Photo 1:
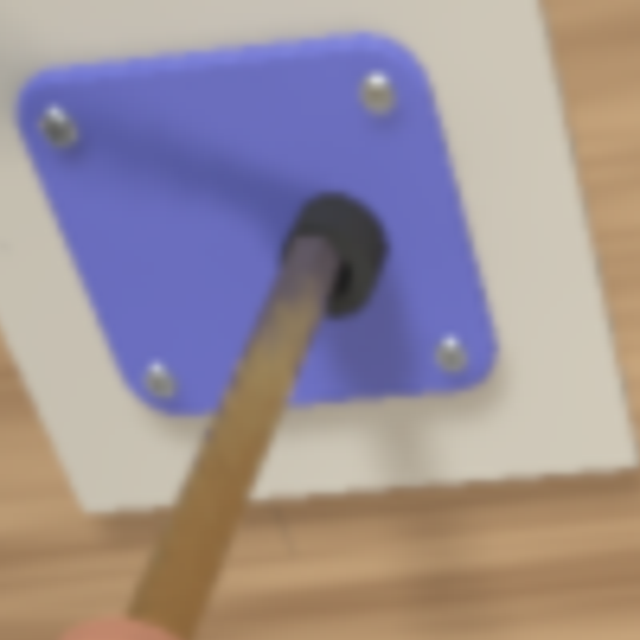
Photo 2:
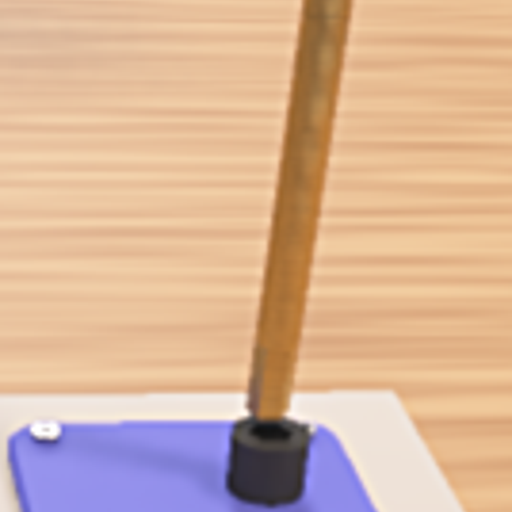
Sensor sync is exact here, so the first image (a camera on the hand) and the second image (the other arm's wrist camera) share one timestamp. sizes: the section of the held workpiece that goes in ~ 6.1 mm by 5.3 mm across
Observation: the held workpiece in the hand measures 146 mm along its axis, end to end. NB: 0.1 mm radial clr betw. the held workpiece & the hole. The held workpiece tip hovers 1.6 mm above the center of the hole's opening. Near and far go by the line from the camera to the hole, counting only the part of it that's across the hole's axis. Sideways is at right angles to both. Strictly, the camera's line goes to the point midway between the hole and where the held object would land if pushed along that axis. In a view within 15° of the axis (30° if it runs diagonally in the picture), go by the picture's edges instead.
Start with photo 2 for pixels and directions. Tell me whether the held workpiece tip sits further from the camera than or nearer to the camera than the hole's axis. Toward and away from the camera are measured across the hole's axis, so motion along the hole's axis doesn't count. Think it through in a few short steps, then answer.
Photo 2: tip at (266, 412), hole at (271, 432)
Photo 1: tip at (315, 258), hole at (326, 273)
Let g be the gap along the axis, d the offset away from photo 2's camera, and s the offset to the right in photo 2
s ≈ -0.9 mm
In photo 2 it looks 2.5 mm out along the axis: 0.9 g + 0.44 d = 2.5
In photo 1 it looks -0.8 mm out along the axis: 0.52 g - 0.79 d - 0.34 s = -0.8
Solving: g = 1.6 mm, d = 2.4 mm
Answer: Further

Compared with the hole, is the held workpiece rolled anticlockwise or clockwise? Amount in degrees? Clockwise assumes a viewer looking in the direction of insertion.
Hard to tell from this view: probably between 14° clockwise and 15° anticlockwise. A closer look or another angle would help.

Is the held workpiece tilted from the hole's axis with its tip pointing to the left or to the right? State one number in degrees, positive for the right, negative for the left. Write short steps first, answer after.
Tip at (266, 412)
30 mm back along its center line: (299, 190)
If it were straight, that would be at (290, 193)
The difference has a component of 8.6 px to the right
At about 7.93 px/mm, that's 8.6 / 7.93 = 1.1 mm
Its tail end leans asin(1.1 / 30) = 2° that way, so its tip points to the left
Answer: -2

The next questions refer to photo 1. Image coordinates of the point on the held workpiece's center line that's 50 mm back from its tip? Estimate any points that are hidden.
(219, 484)

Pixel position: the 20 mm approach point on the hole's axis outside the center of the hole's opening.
(287, 363)

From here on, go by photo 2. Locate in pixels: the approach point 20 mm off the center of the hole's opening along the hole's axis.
(286, 290)

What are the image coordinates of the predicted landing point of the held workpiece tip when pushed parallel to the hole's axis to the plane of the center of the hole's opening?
(265, 423)

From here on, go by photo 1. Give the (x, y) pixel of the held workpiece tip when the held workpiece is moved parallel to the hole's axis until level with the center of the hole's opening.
(318, 251)
